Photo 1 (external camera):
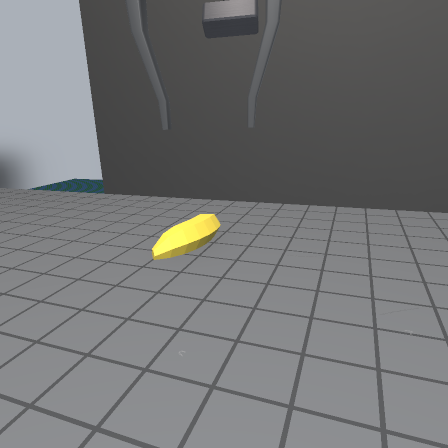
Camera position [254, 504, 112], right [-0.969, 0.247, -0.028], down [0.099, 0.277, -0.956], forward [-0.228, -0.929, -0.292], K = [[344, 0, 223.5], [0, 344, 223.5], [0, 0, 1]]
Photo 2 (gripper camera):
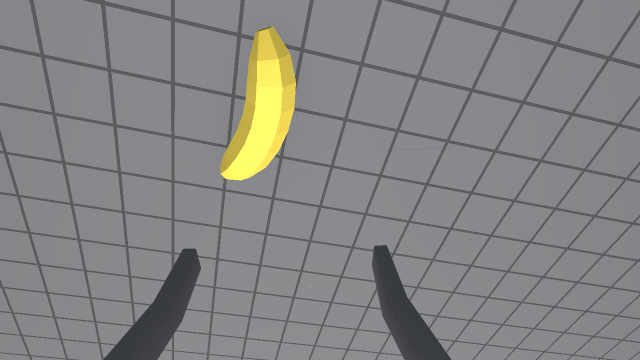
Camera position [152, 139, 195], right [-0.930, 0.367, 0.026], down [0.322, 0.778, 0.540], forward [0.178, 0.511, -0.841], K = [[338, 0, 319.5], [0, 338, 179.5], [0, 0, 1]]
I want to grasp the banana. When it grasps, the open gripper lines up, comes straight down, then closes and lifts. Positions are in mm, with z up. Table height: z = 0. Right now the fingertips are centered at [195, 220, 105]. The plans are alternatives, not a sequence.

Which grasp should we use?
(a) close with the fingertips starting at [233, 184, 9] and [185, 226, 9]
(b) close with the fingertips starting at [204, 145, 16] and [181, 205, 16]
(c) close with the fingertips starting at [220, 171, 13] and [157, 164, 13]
(a)

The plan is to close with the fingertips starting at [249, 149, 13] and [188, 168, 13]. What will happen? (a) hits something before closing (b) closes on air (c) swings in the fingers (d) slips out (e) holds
a

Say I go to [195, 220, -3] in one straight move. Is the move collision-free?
No

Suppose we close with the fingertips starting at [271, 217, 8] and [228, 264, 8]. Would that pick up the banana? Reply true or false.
false

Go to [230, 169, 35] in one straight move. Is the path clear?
Yes.

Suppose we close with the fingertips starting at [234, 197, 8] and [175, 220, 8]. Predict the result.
It's held firmly, and lifts cleanly.

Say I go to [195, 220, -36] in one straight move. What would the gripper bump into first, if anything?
The banana

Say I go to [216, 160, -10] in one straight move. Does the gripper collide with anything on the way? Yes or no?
Yes
